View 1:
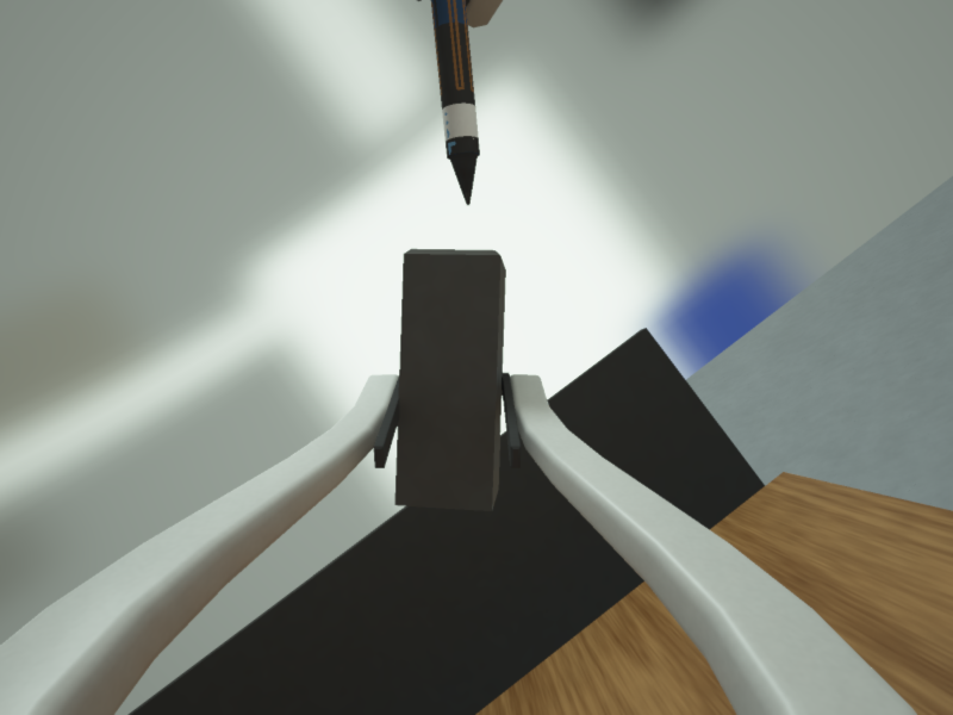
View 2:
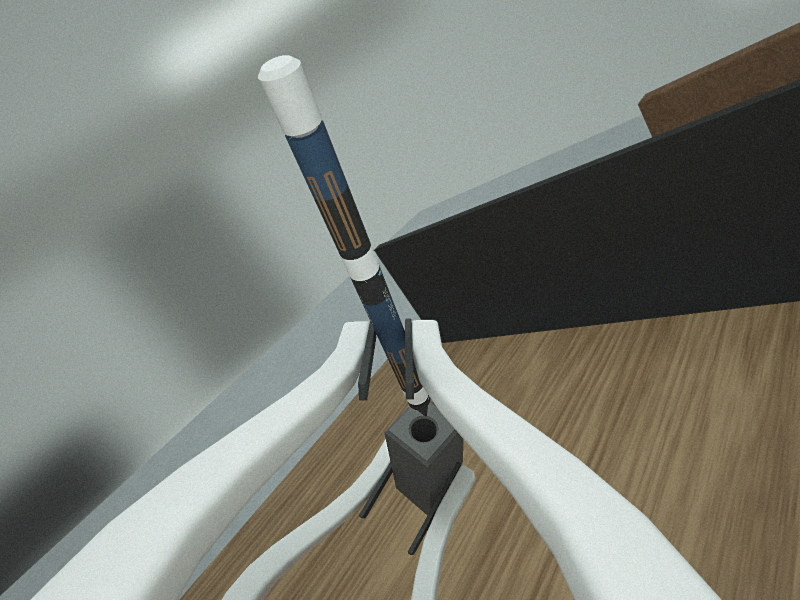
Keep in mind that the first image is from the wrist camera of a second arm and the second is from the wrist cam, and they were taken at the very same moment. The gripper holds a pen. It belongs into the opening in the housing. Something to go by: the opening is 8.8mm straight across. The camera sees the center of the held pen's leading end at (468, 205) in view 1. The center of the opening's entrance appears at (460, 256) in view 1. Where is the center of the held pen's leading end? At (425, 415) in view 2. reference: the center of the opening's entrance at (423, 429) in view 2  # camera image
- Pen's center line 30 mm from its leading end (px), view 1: (453, 56)
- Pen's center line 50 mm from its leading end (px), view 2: (384, 318)
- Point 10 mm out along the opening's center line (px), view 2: (422, 414)
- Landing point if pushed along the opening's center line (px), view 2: (427, 431)
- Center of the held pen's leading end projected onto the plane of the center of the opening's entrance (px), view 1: (466, 256)
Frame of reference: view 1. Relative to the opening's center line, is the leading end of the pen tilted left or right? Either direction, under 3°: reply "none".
Right
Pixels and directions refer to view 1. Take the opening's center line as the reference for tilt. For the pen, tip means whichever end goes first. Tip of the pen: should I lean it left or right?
Left.
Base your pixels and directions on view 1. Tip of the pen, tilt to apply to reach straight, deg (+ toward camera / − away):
5.6°
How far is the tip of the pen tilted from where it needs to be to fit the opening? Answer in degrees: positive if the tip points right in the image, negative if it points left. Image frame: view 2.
+9.6°
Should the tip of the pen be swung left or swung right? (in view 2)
It should be swung left.
